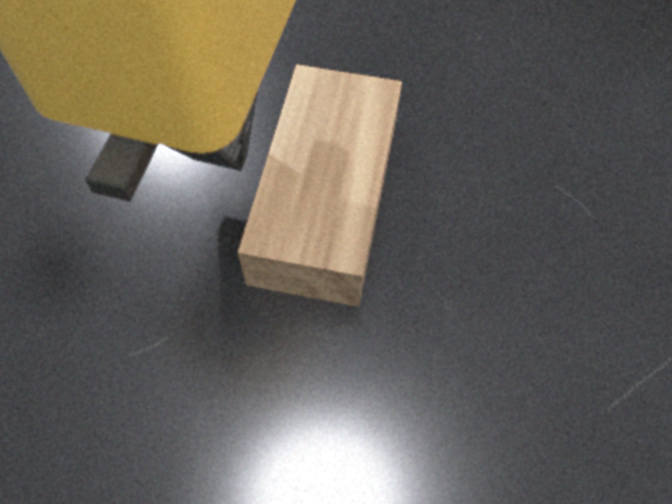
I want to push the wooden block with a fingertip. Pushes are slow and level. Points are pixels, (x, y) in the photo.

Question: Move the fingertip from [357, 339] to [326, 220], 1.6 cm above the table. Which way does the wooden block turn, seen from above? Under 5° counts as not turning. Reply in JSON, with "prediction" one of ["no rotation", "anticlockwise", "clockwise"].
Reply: {"prediction": "no rotation"}
